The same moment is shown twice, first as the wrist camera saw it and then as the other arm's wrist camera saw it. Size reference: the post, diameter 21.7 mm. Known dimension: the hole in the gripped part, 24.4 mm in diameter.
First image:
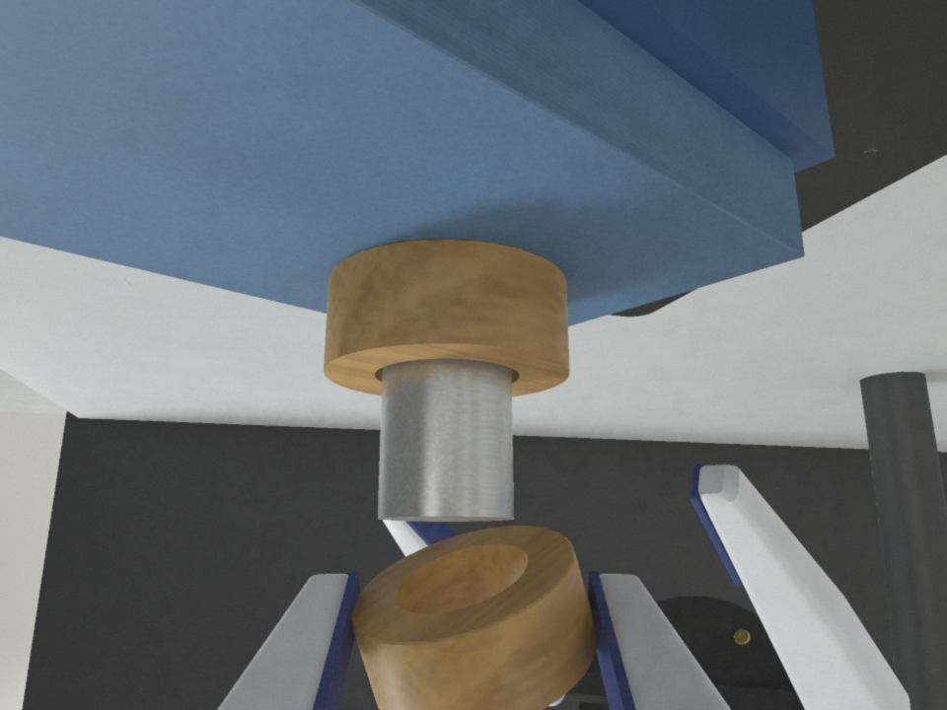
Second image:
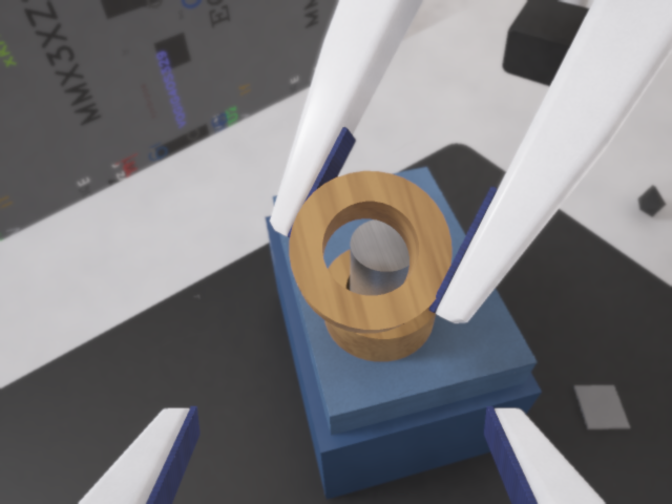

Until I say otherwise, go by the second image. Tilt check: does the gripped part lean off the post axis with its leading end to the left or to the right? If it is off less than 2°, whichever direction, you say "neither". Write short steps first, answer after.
Leading end at x=366, y=260
10 mm back along its center line: x=369, y=252
If it were straight, that would be at x=367, y=237
The difference has a component of 2.6 px to the right
At about 3.78 px/mm, that's 2.6 / 3.78 = 0.7 mm
Its back end leans asin(0.7 / 10) = 4° that way, so its leading end points to the left
Answer: left

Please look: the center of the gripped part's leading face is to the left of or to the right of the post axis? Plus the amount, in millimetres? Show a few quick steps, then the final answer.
Leading end at x=366, y=260, post at x=384, y=244
Gap along the axis ≈ 9.3 mm
Pushed straight on, it lands at x=365, y=280
Its miss has a component of 16.7 px to the left
Scale that way ≈ 3.29 px/mm
Offset = 16.7 / 3.29 = 5.1 mm
Answer: 5.1 mm left

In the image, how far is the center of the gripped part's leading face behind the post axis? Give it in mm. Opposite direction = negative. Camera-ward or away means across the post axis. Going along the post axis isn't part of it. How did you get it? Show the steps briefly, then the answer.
The second image: leading end at x=366, y=260, post at x=384, y=244
The first image: leading end at x=461, y=576, post at x=445, y=519
Let g be the gap along the axis, d the offset away from the second image's camera, and s the offset to the right in the second image
s ≈ -5.1 mm
In the second image it looks -5.1 mm out along the axis: 0.65 g + 0.76 d + 0.02 s = -5.1
In the first image it looks 9.9 mm out along the axis: 1.0 g - 0.03 d - 0.02 s = 9.9
Solving: g = 9.4 mm, d = -14.6 mm
Answer: -14.6

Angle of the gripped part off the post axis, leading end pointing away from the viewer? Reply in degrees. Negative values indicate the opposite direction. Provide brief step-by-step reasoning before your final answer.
If it were straight, the gripped part would be seen about 39° from end-on
It's seen about 12° from end-on
Its back end leans 39 - 12 = 27° toward the viewer, so its leading end points away from the viewer
Answer: 27
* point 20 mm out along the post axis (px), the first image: x=444, y=653
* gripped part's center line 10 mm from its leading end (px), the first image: x=476, y=627
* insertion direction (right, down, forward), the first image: [0.00, -0.97, 0.26]
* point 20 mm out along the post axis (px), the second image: x=389, y=198
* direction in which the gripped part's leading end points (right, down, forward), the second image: [-0.02, 0.21, 0.98]
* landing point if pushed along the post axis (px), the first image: x=461, y=522

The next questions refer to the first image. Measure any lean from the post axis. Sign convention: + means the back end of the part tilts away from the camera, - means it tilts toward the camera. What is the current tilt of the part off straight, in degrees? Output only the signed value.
+22

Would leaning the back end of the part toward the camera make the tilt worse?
No

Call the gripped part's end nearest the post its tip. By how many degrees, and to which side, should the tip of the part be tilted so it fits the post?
16° to the right
